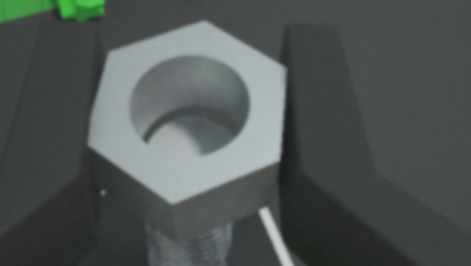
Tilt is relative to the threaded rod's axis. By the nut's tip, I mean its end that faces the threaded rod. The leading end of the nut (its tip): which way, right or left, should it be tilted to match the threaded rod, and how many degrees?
Left, 3°
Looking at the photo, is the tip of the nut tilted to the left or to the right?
To the right.
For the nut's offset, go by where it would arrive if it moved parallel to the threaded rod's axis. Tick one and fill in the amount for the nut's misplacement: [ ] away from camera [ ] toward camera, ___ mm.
Toward camera, 0.9 mm
